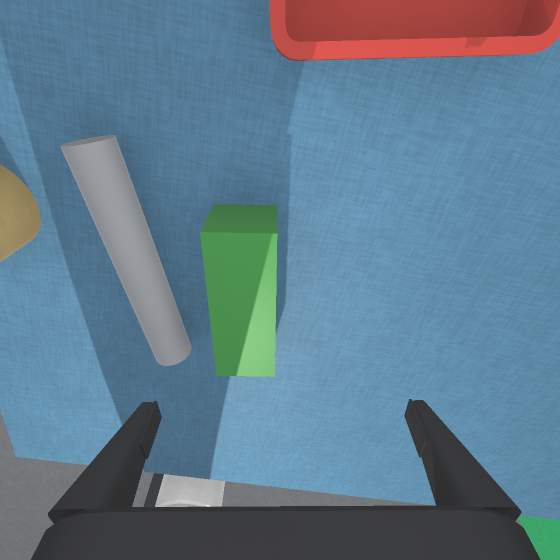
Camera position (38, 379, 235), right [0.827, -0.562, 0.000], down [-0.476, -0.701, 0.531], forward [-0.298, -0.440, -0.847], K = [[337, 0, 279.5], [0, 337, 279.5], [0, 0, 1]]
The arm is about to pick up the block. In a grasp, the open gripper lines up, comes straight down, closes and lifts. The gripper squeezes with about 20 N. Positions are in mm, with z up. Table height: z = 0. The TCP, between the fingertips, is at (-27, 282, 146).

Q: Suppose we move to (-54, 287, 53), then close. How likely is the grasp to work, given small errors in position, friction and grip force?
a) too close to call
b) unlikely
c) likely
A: b
